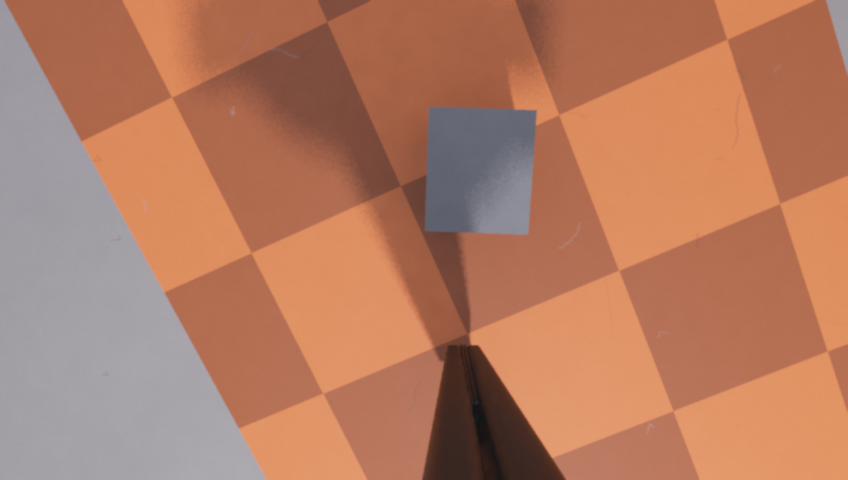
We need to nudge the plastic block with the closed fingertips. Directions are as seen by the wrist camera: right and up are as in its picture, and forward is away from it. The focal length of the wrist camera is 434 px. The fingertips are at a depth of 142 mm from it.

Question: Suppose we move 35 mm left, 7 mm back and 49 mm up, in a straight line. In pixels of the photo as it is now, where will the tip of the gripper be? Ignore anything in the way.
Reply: (352, 218)

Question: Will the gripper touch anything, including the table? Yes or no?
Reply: No
